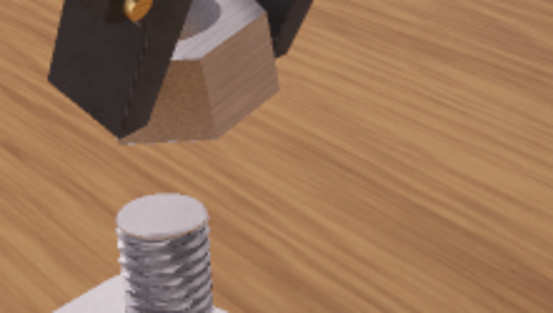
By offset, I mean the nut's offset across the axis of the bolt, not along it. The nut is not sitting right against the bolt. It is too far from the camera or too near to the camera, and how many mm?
Too near to the camera, by 9 mm.
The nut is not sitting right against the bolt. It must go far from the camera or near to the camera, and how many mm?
Far from the camera, by 9 mm.
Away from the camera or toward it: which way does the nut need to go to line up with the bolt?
away
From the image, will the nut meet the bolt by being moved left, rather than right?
Yes
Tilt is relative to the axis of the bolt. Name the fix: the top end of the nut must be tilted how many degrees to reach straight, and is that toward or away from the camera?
8 degrees away from the camera
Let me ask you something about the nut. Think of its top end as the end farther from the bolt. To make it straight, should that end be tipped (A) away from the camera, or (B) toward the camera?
A
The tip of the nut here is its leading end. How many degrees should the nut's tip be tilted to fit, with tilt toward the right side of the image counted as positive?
-8°
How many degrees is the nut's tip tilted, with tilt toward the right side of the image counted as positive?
8°
